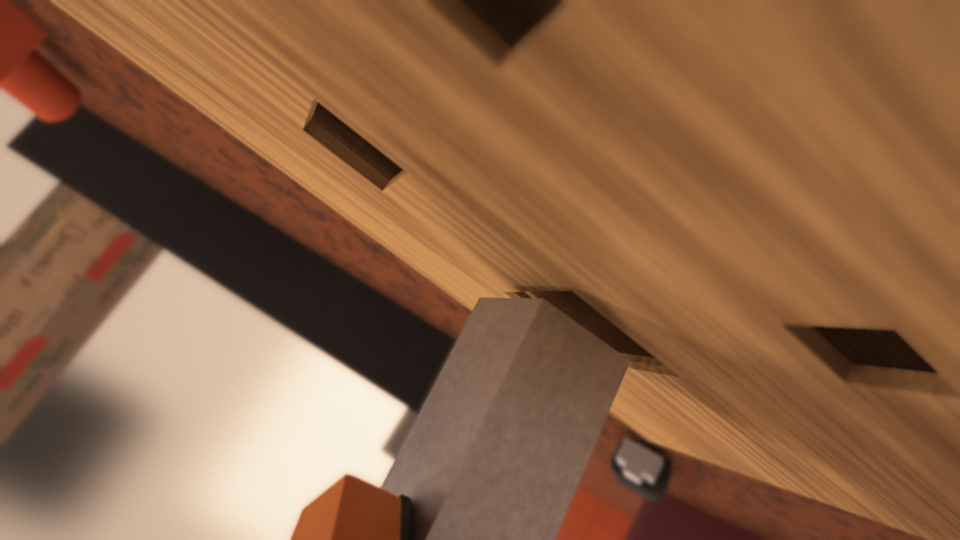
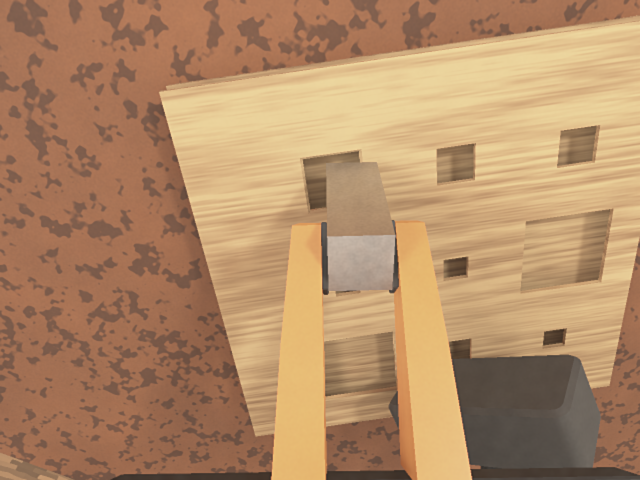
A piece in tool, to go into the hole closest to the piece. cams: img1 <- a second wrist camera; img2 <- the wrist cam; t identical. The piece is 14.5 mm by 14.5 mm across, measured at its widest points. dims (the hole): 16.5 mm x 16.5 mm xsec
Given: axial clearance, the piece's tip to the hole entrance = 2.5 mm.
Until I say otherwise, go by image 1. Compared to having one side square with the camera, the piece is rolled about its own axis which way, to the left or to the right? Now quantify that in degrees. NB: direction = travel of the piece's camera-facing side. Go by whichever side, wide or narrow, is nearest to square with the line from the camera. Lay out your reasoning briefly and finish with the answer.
Across its tip, its midline runs from (508, 297) to (590, 355)
Square to the camera, that would run from (498, 302) to (605, 353)
So it's rolled about 33° to the right
Final answer: right, 33°

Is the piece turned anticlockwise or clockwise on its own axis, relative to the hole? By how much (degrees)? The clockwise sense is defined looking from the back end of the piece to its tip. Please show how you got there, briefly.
Across its tip, its midline runs from (508, 297) to (590, 355)
Matched to the hole, that would run from (505, 298) to (594, 355)
So it's rolled about 6° clockwise
Final answer: clockwise, 6°

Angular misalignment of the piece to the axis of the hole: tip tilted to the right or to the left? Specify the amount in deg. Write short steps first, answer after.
Tip at (551, 327)
20 mm back along its center line: (478, 480)
If it were straight, that would be at (465, 472)
The difference has a component of 15.4 px to the right
At about 8.82 px/mm, that's 15.4 / 8.82 = 1.7 mm
Its back end leans asin(1.7 / 20) = 5° that way, so its tip points to the left
Final answer: left, 5°

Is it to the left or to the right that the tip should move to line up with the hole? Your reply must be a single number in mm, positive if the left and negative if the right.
-3.9

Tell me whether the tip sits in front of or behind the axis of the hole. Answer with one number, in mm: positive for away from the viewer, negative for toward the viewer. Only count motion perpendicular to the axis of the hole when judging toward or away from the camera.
-2.9
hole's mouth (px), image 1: (584, 331)
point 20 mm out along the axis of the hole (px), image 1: (504, 470)
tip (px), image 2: (351, 185)
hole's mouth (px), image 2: (334, 182)
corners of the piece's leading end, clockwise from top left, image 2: (326, 163), (376, 161), (375, 207), (327, 208)
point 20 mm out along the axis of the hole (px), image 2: (341, 210)
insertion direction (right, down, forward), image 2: [-0.06, -0.47, 0.88]
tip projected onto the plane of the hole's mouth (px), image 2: (350, 182)
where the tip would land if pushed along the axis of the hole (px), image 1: (561, 310)

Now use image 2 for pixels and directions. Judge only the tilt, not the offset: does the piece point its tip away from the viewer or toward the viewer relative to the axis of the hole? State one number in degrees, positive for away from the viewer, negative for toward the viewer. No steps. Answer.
-2

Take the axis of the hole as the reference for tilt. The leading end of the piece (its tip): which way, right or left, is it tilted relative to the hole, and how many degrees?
Right, 5°
